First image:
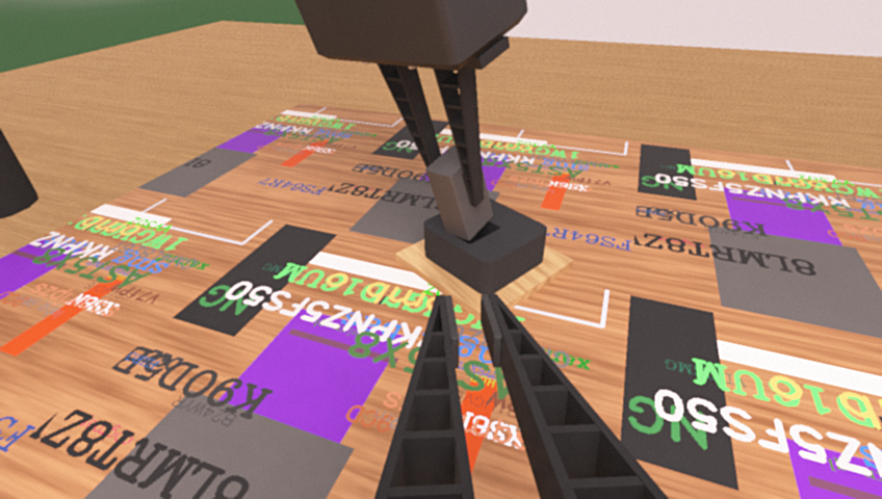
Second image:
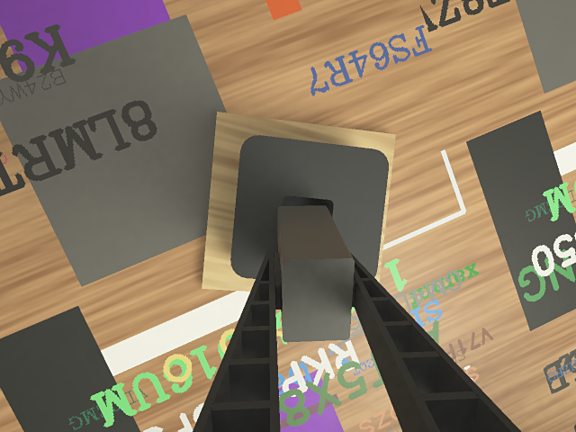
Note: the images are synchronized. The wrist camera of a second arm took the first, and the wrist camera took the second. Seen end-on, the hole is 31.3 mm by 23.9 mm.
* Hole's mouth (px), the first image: (473, 229)
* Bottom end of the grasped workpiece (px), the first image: (469, 223)
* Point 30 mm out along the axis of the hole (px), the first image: (475, 191)
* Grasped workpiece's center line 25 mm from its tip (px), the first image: (461, 195)
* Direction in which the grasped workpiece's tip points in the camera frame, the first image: [0.25, 0.71, 0.66]
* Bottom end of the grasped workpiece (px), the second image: (302, 237)
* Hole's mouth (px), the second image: (305, 231)
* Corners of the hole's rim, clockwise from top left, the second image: (283, 195), (334, 200), (327, 266), (276, 263)
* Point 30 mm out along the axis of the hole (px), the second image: (320, 240)
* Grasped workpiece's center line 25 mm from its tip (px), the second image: (307, 261)
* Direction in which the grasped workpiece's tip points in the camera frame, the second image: [-0.05, -0.32, 0.94]
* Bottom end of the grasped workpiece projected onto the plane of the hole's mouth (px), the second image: (300, 235)
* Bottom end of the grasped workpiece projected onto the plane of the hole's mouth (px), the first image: (469, 229)

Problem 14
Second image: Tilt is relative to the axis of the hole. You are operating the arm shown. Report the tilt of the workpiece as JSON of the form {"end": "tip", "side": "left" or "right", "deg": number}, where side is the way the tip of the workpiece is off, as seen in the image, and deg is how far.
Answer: {"end": "tip", "side": "right", "deg": 5}

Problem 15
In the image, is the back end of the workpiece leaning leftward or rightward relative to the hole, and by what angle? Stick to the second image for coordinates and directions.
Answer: Leftward, 5°

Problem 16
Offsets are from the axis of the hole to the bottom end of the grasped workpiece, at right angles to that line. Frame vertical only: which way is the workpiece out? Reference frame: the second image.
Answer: Toward the bottom

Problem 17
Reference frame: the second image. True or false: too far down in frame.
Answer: True

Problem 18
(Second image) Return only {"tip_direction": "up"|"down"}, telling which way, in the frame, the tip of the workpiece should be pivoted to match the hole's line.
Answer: {"tip_direction": "down"}

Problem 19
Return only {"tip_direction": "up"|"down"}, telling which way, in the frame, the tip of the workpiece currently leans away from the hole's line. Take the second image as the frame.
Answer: {"tip_direction": "up"}

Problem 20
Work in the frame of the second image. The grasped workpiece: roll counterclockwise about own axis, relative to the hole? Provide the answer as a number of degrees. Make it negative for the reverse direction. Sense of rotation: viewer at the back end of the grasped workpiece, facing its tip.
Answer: 7

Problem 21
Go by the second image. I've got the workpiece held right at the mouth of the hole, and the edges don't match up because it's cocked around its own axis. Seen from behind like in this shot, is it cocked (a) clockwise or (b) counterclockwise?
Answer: b

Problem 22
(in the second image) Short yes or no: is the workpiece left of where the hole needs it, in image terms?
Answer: Yes

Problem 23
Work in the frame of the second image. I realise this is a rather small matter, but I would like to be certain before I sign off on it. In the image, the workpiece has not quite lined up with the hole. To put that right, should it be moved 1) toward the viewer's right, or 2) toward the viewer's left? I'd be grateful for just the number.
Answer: 1
